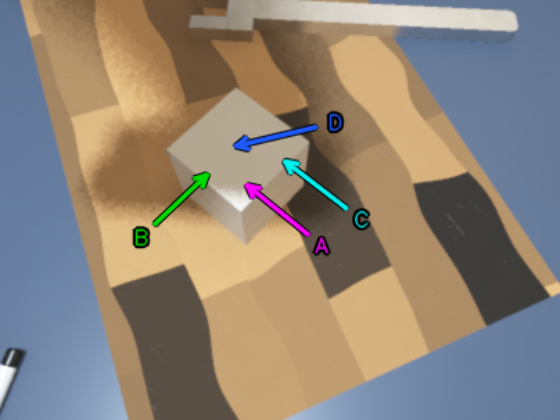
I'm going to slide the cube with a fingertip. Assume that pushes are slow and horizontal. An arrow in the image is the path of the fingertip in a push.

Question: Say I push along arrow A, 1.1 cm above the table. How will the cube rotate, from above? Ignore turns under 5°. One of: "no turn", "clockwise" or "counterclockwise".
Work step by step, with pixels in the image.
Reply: The push goes from [307, 234] to [247, 185].
In the image, it goes mostly left.
The center of mass is at [241, 169]. Projected to the push's height, it's at [242, 181].
The push's line passes through the center of mass.
Pushing left, through the center of mass, slides it with almost no turn.
Answer: no turn
